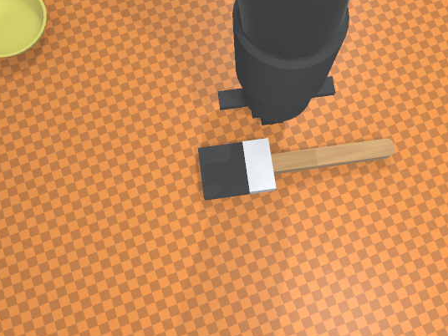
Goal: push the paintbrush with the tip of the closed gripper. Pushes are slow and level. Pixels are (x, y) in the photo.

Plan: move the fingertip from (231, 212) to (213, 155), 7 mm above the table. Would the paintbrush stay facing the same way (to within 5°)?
No
